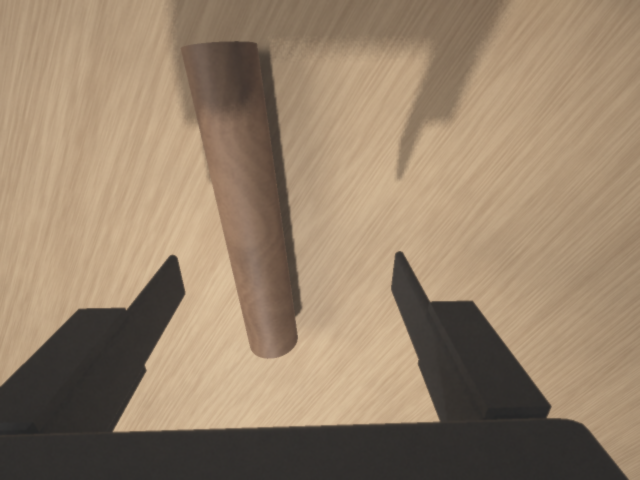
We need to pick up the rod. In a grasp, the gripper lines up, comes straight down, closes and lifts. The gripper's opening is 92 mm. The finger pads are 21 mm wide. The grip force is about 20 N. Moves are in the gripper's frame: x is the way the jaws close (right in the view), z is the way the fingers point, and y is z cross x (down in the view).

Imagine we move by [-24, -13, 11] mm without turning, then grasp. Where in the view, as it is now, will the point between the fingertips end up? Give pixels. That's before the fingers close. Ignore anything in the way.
[234, 236]

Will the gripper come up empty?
Yes
